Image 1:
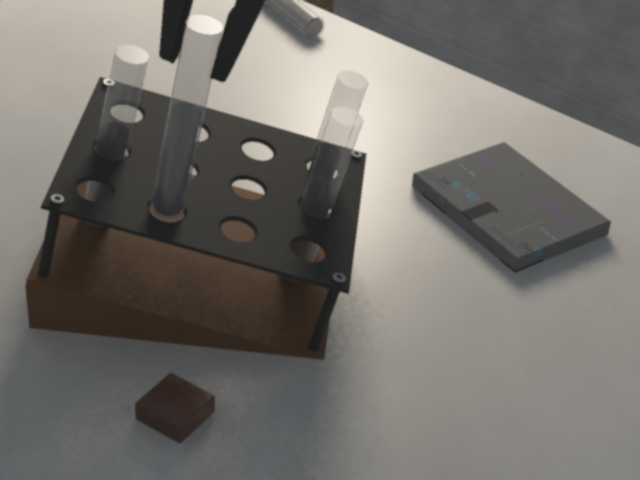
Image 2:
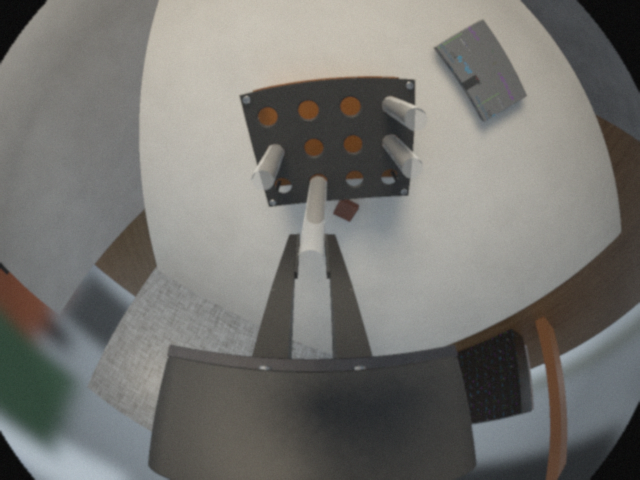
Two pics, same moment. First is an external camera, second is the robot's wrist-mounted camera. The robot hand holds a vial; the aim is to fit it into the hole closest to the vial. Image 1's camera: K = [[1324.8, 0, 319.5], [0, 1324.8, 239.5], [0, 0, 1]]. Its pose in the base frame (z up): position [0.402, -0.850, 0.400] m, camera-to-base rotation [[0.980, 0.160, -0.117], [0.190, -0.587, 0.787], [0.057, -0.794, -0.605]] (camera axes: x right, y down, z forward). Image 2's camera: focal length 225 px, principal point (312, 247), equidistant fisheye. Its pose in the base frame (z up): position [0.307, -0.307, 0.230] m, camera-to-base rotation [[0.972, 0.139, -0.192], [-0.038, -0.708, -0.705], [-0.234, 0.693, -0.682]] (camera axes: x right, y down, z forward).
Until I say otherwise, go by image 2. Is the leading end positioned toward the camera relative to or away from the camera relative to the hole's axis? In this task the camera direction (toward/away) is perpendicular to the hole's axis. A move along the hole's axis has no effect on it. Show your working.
Image 2: leading end at (318, 183), hole at (318, 182)
Image 1: leading end at (166, 209), hole at (167, 209)
Let g be the gap along the axis, d the offset away from image 2's camera, and s the offset to the right in image 2
s ≈ 0.1 mm
In image 2 it looks 1.2 mm out along the axis: 0.46 g + 0.89 d = 1.2
In image 1 it looks -0.3 mm out along the axis: 0.79 g - 0.6 d - 0.09 s = -0.3
Solving: g = 0.5 mm, d = 1.1 mm
So: away
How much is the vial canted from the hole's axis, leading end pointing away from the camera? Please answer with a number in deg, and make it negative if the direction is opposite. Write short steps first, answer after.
Leading end at (318, 183)
50 mm back along its center line: (315, 215)
If it were straight, that would be at (318, 216)
The difference has a component of 0.7 px toward the camera
At about 1.15 px/mm, that's 0.7 / 1.15 = 0.6 mm
Its tail end leans asin(0.6 / 50) = 1° that way, so its leading end points away from the camera
So: 1
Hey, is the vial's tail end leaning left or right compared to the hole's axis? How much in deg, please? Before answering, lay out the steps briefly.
Leading end at (318, 183)
50 mm back along its center line: (315, 215)
If it were straight, that would be at (318, 216)
The difference has a component of 3.1 px left
At about 1.43 px/mm, that's 3.1 / 1.43 = 2.2 mm
Its tail end leans asin(2.2 / 50) = 3° that way, so its leading end points right
So: left, 3°
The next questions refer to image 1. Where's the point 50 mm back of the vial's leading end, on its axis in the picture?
(186, 113)
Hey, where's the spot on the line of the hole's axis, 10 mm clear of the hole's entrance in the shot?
(171, 191)
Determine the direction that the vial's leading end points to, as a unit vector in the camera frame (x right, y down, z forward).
[-0.23, 0.77, 0.59]
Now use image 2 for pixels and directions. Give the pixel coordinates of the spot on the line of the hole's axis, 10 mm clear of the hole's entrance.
(318, 187)
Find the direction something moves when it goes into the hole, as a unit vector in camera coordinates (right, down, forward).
[0.02, -0.69, 0.72]
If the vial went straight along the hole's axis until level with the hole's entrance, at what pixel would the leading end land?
(318, 183)
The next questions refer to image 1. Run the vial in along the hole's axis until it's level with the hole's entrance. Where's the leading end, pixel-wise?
(166, 210)
